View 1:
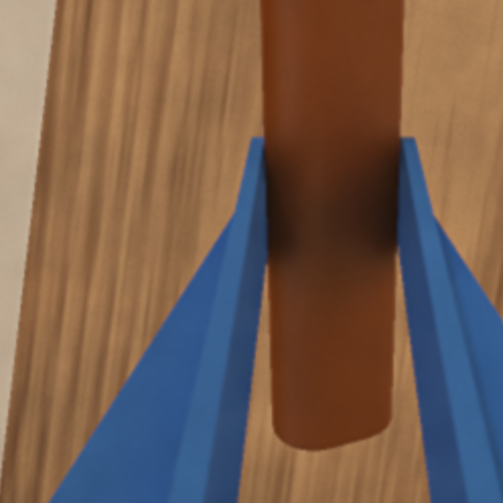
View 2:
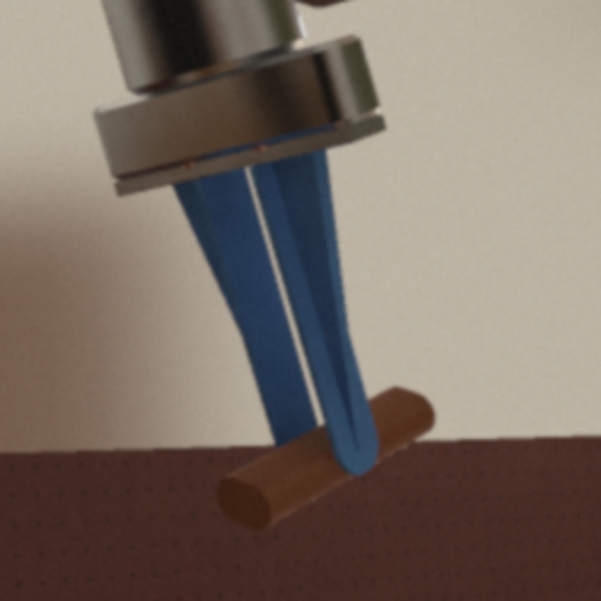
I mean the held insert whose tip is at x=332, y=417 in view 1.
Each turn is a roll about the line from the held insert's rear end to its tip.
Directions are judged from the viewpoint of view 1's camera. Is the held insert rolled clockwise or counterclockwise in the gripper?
counterclockwise
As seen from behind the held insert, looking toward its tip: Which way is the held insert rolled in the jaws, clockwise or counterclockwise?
counterclockwise
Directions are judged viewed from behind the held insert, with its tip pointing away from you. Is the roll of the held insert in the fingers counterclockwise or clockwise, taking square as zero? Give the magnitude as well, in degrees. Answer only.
22 degrees counterclockwise
